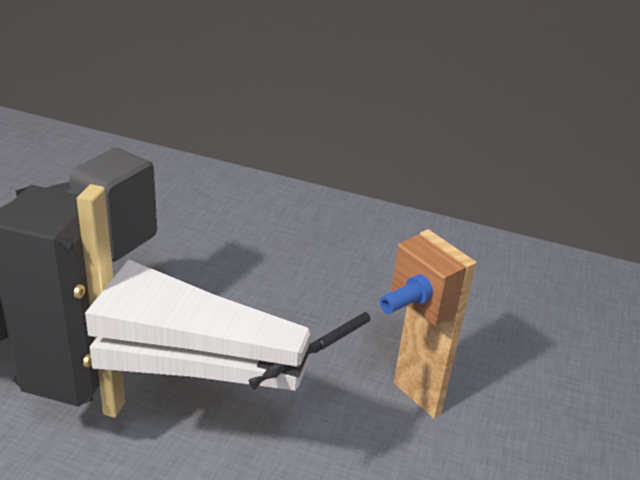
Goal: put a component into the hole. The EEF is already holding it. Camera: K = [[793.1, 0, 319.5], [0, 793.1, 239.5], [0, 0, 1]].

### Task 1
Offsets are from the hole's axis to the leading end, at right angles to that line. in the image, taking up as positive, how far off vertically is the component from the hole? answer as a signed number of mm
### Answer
-0.8 mm

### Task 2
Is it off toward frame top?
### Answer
No

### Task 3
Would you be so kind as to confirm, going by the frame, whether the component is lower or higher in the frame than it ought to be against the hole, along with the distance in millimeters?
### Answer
Lower, 0.8 mm

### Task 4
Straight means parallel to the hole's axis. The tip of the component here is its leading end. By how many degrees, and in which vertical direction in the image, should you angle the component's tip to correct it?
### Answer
3° down

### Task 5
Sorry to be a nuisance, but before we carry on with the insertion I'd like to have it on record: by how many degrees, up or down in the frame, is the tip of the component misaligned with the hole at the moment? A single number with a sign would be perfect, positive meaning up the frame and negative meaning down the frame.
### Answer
+3°

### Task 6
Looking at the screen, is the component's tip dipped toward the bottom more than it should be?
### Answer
No

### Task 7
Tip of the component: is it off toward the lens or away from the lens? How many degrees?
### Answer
Away from the lens, 10°
